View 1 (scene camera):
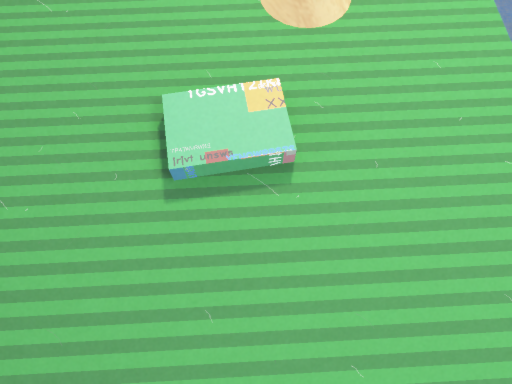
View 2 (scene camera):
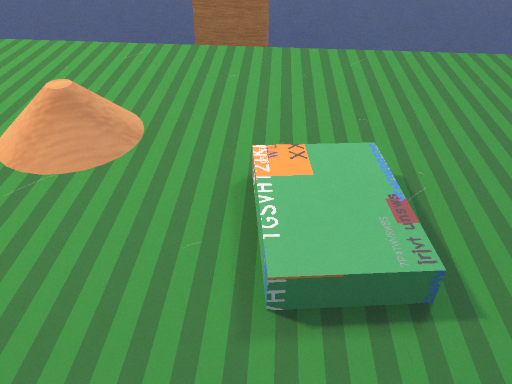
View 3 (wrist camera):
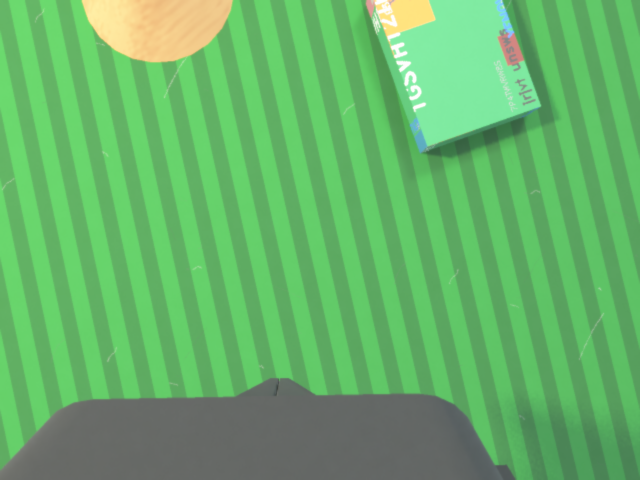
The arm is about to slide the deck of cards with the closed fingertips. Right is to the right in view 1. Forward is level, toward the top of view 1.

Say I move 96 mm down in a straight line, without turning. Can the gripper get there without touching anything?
Yes
